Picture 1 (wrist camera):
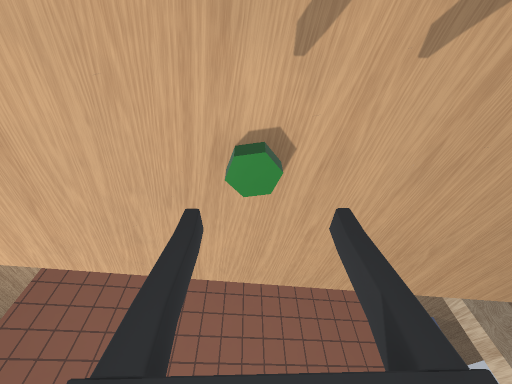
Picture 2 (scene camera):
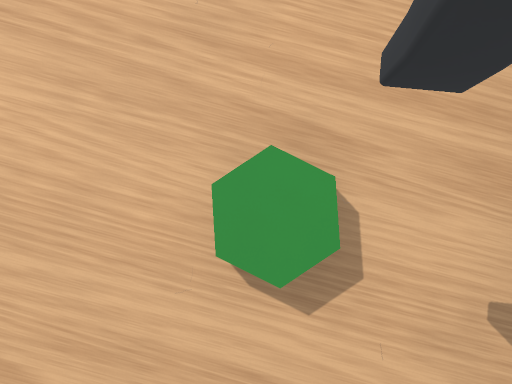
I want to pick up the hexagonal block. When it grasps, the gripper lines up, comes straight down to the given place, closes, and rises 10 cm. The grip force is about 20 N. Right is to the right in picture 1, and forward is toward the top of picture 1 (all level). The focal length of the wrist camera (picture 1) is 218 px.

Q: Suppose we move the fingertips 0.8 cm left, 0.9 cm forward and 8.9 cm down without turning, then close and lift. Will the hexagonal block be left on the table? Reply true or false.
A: true

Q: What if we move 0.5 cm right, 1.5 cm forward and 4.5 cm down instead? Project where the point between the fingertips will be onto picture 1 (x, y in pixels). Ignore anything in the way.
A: [271, 156]

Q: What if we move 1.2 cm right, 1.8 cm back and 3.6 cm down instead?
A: [279, 200]

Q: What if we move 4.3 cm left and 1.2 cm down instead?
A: [196, 206]

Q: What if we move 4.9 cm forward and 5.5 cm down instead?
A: [264, 101]

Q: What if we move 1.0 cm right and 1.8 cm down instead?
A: [282, 198]

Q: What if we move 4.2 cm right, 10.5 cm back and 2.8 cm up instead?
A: [318, 334]

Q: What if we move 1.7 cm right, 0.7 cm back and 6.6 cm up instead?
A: [322, 362]
